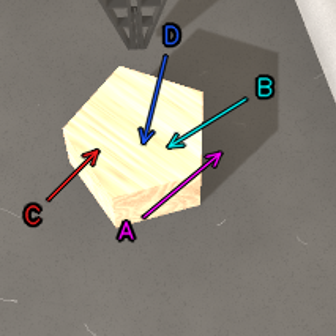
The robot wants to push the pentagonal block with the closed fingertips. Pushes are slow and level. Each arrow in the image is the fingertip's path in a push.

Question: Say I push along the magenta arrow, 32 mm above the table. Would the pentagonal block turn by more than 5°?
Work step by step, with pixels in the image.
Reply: The push goes from (143, 217) to (220, 153).
In the image, it goes mostly right.
The center of mass is at (141, 147). Projected to the push's height, it's at (140, 139).
The push's line passes below the center of mass.
Pushing right, below the center of mass, turns it counterclockwise.
Answer: Yes
